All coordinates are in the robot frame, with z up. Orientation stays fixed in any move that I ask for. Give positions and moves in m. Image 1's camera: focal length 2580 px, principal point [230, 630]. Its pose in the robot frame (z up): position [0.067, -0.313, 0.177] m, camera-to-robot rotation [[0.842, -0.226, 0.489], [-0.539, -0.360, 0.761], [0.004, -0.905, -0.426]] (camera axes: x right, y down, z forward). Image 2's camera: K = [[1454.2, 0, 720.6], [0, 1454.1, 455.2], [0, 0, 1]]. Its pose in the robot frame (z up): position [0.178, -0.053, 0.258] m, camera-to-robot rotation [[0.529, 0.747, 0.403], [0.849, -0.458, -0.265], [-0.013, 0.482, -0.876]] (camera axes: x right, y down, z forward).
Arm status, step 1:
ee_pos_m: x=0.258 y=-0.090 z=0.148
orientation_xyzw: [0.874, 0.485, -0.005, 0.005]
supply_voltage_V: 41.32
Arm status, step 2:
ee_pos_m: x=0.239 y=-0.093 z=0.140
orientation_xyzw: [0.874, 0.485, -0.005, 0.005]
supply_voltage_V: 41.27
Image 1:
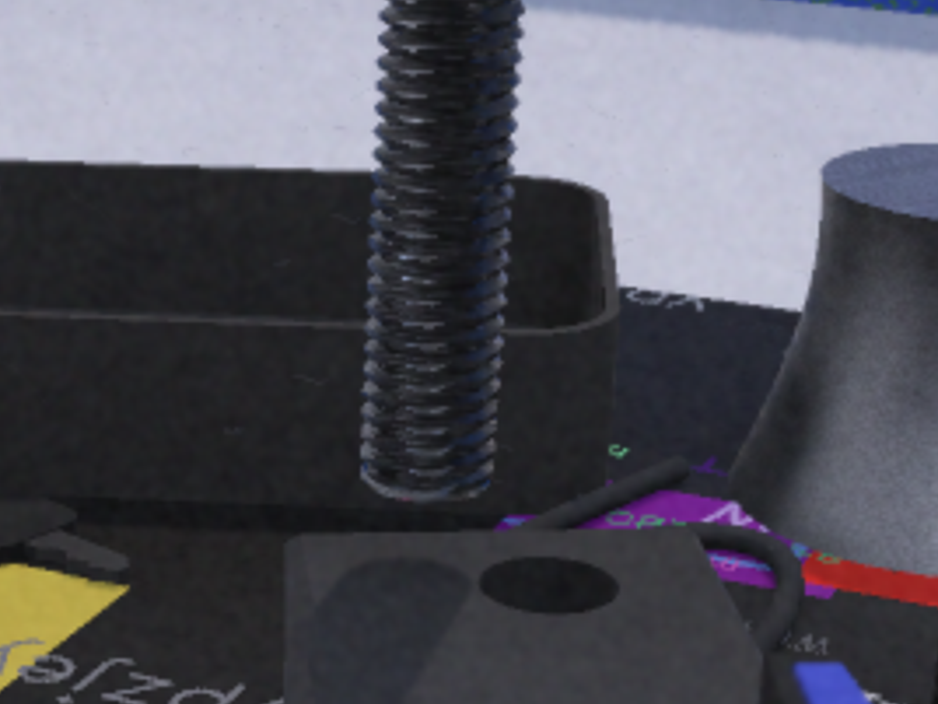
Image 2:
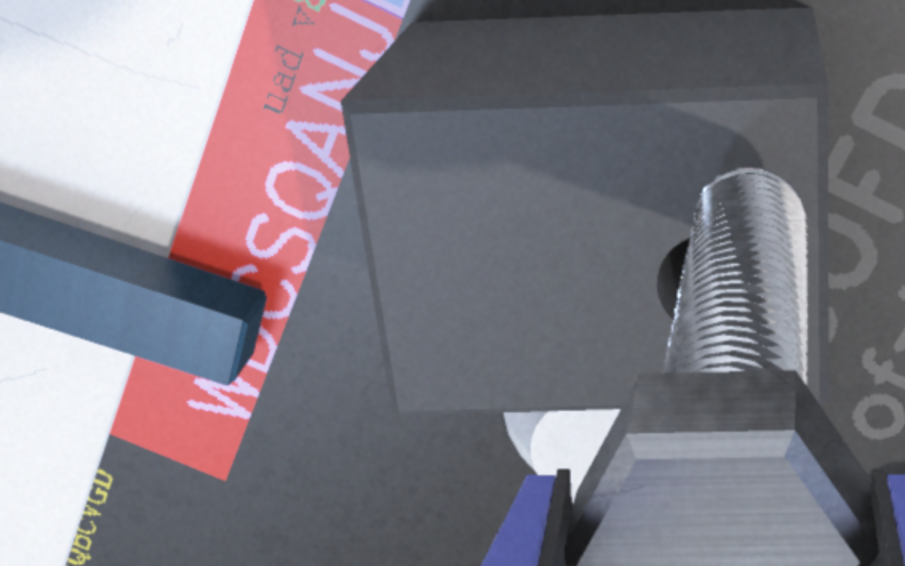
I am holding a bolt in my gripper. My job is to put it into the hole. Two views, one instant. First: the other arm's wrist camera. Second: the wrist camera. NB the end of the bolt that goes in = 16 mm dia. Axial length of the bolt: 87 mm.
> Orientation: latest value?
[0.874, 0.485, -0.005, 0.005]

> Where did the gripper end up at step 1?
x=0.258 y=-0.090 z=0.148

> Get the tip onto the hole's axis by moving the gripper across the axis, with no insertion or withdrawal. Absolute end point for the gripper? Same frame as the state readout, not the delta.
x=0.248 y=-0.106 z=0.140
